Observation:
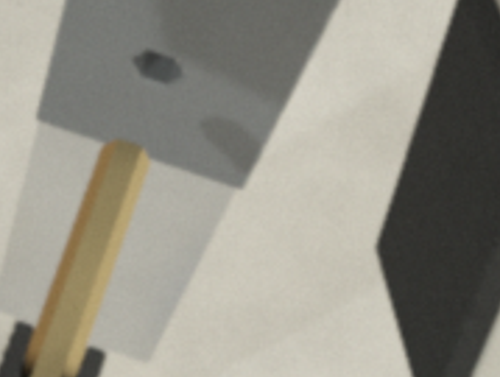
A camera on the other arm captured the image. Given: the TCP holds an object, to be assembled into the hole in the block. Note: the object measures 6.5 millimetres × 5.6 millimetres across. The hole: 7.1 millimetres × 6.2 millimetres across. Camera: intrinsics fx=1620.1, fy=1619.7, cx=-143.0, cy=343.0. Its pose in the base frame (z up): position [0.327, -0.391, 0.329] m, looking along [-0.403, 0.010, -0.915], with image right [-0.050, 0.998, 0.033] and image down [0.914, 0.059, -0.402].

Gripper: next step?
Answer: It's lined up and straight, so push it straight in.
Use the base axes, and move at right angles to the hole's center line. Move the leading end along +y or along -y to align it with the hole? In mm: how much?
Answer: 0.0 mm
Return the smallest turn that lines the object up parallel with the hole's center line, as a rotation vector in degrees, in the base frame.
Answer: [0, 0, 0]
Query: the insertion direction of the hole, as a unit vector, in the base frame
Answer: [-0.95, 0.31, 0.00]
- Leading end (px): (127, 151)
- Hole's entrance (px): (156, 69)
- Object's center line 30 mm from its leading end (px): (54, 353)
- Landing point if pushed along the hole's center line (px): (156, 69)
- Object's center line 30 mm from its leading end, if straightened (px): (54, 353)
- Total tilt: 0°
